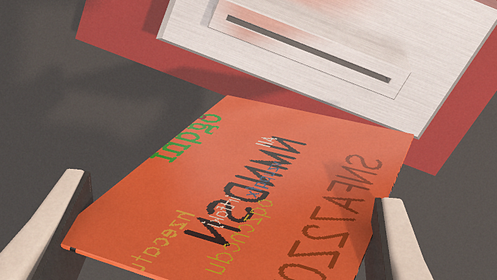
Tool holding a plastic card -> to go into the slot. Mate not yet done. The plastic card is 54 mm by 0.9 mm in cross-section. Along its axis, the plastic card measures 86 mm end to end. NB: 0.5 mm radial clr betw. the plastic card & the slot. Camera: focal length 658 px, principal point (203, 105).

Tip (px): (315, 114)
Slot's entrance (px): (309, 49)
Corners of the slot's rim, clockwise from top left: (229, 15), (390, 78), (387, 83), (227, 20)
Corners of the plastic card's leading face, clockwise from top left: (231, 95), (408, 132), (408, 135), (231, 98)
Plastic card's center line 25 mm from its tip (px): (287, 148)
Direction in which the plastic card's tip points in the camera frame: [0.42, -0.33, 0.85]
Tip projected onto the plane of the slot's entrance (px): (313, 70)
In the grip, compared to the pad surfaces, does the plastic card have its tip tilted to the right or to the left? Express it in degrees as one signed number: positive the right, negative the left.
17
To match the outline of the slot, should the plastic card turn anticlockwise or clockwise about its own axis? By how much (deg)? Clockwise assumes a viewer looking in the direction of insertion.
20 deg clockwise
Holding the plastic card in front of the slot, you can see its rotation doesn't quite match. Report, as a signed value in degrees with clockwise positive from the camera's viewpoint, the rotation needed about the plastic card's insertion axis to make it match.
+20 degrees
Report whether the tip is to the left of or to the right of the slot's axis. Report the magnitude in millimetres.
1.1 mm right
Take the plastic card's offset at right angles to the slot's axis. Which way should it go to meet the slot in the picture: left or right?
Left
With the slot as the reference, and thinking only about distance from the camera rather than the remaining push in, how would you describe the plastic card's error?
Further from the camera than the target
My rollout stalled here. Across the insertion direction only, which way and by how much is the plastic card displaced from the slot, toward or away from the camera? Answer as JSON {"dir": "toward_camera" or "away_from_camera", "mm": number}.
{"dir": "away_from_camera", "mm": 7.3}
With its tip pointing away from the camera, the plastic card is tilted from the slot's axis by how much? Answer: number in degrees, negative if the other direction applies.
12
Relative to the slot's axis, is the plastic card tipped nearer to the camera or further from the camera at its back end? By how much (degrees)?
12 deg nearer
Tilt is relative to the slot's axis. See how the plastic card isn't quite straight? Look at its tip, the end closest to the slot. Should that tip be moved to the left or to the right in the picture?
Left
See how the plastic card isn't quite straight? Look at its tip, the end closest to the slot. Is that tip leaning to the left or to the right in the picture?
Right
